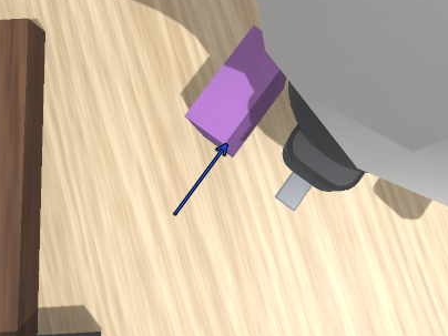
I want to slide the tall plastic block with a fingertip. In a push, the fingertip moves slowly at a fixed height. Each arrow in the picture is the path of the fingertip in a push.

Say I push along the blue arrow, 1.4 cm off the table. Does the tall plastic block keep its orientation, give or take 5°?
Yes.
